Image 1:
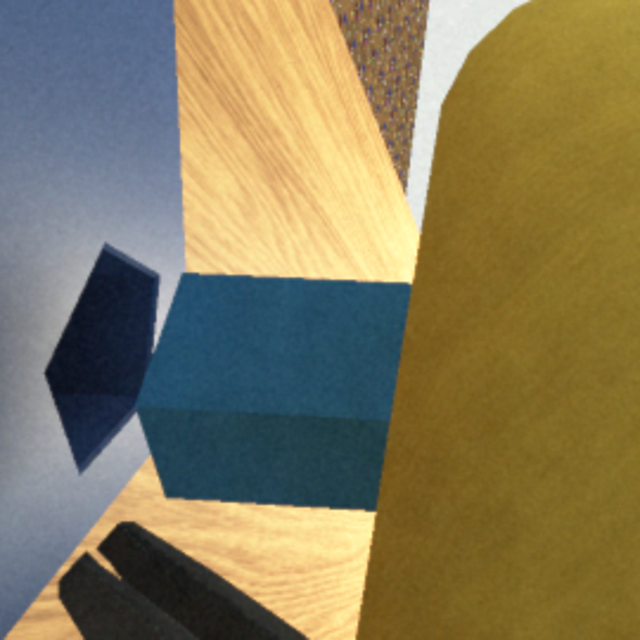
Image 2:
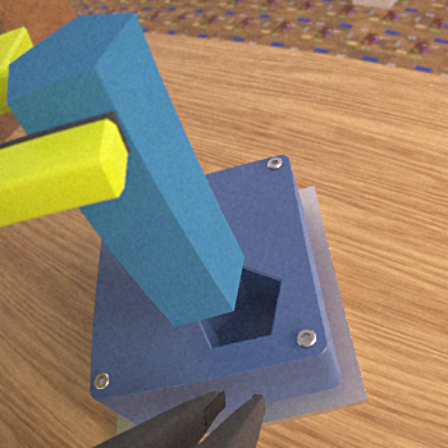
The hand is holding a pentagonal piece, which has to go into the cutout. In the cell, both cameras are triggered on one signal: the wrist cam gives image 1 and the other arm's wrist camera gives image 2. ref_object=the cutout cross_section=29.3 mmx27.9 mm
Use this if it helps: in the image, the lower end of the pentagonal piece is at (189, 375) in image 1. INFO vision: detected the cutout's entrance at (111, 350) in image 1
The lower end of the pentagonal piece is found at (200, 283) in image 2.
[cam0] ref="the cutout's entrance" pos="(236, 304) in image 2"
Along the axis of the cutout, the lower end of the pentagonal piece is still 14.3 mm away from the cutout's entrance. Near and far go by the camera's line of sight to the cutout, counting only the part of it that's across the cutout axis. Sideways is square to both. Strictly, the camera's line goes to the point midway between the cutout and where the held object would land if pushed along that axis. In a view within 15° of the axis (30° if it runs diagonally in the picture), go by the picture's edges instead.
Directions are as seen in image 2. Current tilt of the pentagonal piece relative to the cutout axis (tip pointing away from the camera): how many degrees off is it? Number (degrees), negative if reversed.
0.0
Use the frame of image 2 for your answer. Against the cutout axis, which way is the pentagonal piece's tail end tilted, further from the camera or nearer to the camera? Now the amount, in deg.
0.0°
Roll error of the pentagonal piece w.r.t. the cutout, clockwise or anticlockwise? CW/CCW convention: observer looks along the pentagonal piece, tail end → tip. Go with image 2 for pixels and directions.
Anticlockwise
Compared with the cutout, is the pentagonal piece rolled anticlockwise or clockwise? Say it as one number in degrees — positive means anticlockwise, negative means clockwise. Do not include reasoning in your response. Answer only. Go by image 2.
2.5
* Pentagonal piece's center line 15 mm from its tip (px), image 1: (298, 381)
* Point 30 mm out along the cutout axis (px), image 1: (317, 361)
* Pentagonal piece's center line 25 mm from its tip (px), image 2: (164, 229)
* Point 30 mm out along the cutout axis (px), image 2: (201, 246)
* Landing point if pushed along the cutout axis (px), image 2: (217, 307)
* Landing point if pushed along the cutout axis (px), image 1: (87, 369)
